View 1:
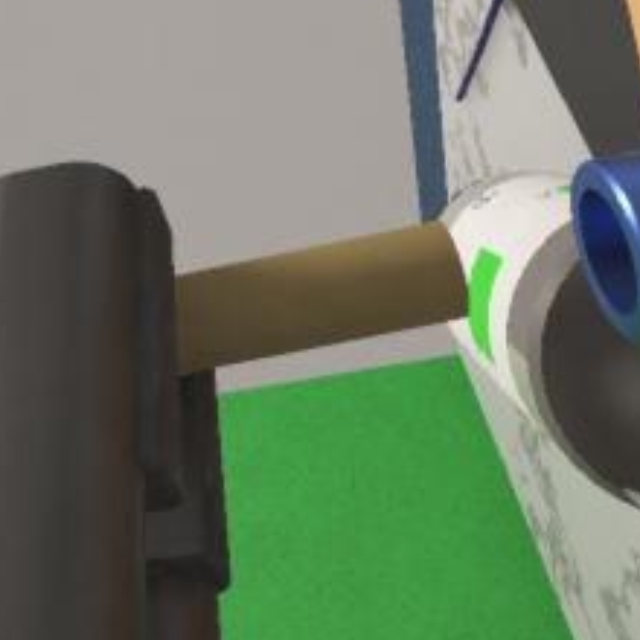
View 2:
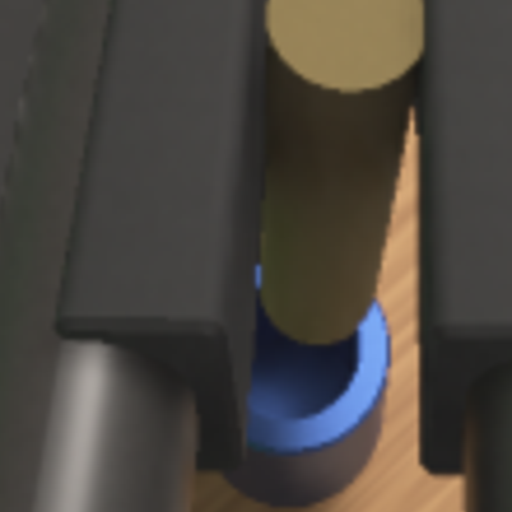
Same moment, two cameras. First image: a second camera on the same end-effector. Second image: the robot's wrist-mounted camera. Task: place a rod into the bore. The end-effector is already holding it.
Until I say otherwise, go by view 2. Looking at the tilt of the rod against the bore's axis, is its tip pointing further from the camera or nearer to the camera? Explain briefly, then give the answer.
If it were straight, the rod would be seen about 22° from end-on
It's seen about 19° from end-on
Its rear end leans 22 - 19 = 3° nearer to the camera, so its tip points further from the camera
Final answer: further

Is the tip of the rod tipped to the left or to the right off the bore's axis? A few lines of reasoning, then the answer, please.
Tip at (318, 283)
30 mm back along its center line: (337, 119)
If it were straight, that would be at (322, 97)
The difference has a component of 14.2 px to the right
At about 15.26 px/mm, that's 14.2 / 15.26 = 0.9 mm
Its rear end leans asin(0.9 / 30) = 2° that way, so its tip points to the left
Final answer: left

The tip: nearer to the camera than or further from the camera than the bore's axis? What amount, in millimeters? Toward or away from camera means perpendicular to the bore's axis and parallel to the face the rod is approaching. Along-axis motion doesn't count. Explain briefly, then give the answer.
View 2: tip at (318, 283), bore at (291, 346)
View 1: tip at (451, 268), bore at (606, 251)
Let g be the gap along the axis, d the offset away from view 2's camera, and s the offset to the right in view 2
s ≈ 2.2 mm
In view 2 it looks 4.6 mm out along the axis: 0.34 g + 0.94 d - 0.02 s = 4.6
In view 1 it looks 13.3 mm out along the axis: 0.95 g + 0.18 d - 0.24 s = 13.3
Solving: g = 14.6 mm, d = -0.3 mm
Final answer: nearer, 0.3 mm
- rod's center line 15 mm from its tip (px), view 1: (297, 300)
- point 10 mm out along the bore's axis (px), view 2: (291, 301)
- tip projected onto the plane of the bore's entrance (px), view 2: (316, 351)
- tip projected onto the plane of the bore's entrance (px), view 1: (610, 239)

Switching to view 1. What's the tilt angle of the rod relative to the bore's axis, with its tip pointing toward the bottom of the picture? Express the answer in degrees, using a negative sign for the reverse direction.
-1

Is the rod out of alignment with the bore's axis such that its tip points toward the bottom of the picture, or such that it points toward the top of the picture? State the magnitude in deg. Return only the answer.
up, 1°
